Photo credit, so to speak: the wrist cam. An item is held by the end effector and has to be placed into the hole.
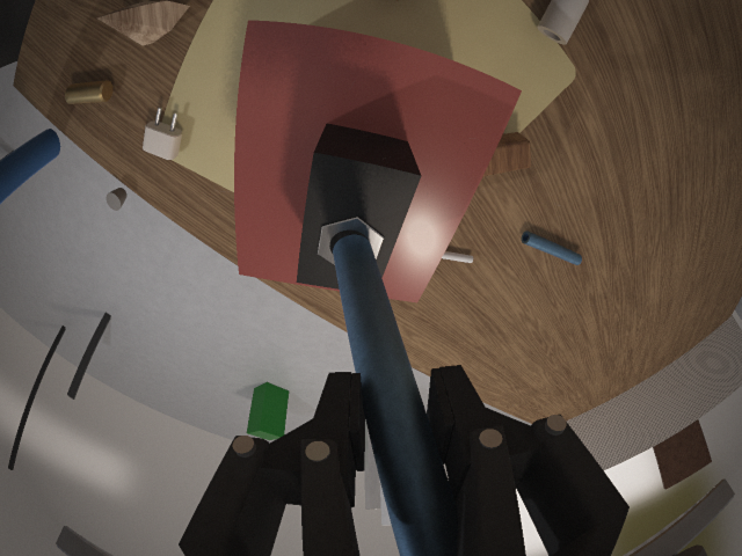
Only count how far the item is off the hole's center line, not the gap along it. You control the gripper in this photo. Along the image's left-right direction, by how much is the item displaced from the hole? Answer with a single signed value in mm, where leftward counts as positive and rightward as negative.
-1.0 mm

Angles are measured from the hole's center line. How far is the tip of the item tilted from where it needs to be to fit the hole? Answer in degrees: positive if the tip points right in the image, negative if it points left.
-11°
